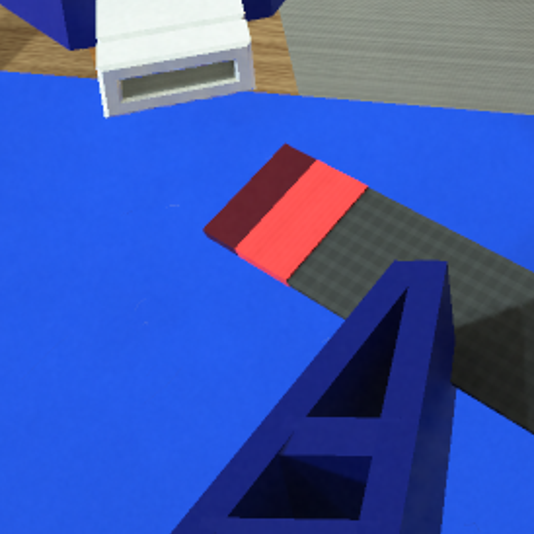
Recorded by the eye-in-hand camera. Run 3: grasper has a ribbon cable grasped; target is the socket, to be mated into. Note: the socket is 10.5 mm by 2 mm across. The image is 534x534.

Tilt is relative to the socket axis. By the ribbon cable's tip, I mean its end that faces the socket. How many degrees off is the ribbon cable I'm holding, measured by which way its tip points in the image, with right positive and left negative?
-33°

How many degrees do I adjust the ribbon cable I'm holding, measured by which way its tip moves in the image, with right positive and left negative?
33°

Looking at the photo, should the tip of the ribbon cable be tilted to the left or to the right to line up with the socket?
To the right.

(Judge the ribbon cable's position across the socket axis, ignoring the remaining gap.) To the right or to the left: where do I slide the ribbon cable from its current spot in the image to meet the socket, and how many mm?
To the left, 4.3 mm

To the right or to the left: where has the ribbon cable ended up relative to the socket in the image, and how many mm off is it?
To the right, 4.3 mm

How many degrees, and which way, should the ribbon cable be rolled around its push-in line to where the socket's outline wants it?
20° clockwise.

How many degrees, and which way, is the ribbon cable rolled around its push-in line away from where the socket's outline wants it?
20° counterclockwise.

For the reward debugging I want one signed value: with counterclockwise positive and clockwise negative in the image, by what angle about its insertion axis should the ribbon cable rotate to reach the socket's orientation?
-20°
